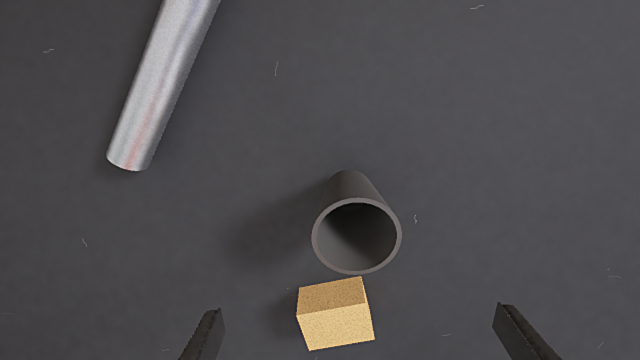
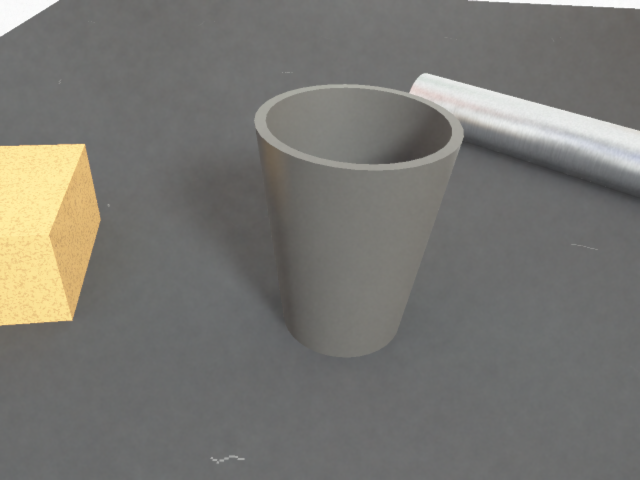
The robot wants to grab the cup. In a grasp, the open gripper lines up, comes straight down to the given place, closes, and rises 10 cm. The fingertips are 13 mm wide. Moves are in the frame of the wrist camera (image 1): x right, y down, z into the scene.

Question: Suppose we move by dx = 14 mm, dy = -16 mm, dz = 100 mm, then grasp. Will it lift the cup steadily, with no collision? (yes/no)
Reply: yes

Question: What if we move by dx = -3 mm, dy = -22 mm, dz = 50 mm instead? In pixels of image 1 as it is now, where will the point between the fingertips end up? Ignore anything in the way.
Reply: (342, 239)

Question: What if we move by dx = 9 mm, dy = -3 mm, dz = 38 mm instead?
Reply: (366, 278)
